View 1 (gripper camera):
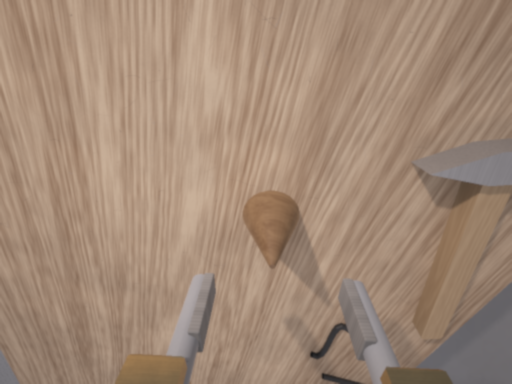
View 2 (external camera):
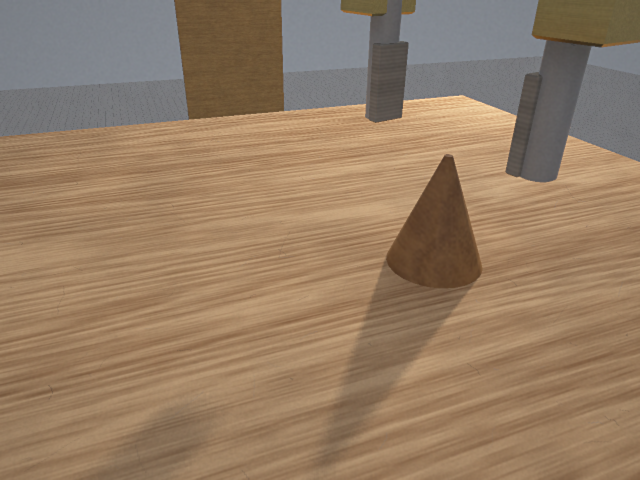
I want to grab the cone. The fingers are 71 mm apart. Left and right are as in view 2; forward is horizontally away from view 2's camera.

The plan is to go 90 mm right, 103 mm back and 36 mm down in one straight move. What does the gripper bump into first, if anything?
The cone
